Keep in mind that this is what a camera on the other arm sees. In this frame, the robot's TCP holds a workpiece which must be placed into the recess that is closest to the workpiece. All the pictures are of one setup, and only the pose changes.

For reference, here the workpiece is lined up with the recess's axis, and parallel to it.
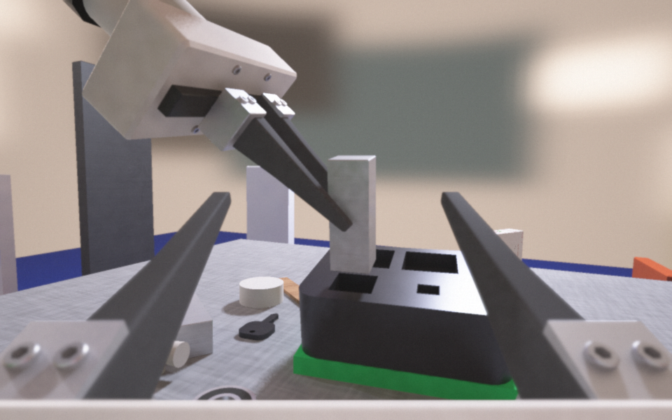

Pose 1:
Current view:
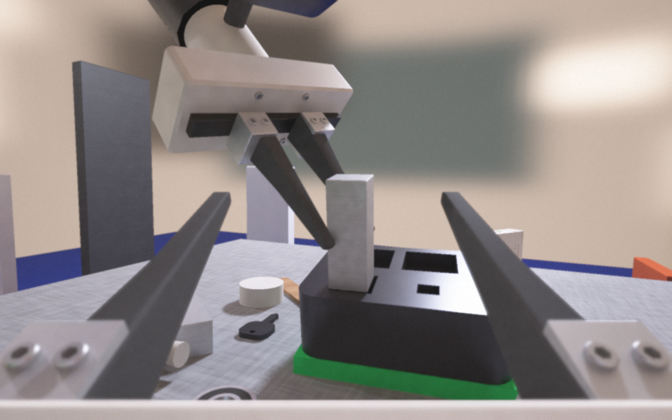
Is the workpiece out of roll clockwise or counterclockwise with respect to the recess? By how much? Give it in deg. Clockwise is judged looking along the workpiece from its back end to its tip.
0.0°
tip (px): x=352, y=282
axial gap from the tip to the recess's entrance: 0.2 mm

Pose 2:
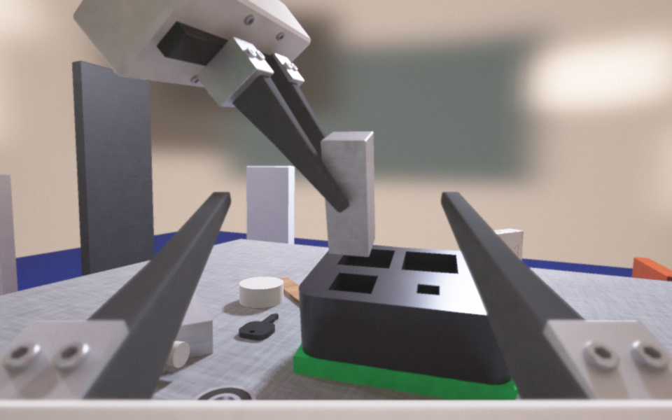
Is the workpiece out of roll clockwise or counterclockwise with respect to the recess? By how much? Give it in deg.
counterclockwise, 0.2°
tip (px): x=352, y=246
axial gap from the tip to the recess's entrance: 22.4 mm

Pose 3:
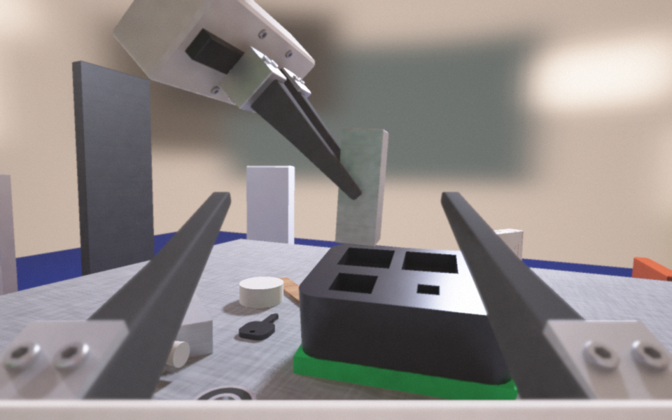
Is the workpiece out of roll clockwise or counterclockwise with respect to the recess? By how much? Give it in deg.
0.0°
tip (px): x=358, y=241
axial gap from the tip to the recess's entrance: 24.0 mm

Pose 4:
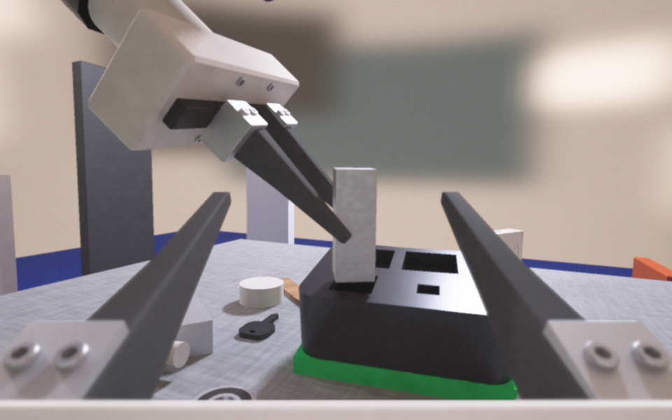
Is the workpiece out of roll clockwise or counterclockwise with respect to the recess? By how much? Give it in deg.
counterclockwise, 20.1°
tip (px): x=352, y=276
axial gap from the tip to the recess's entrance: 4.2 mm
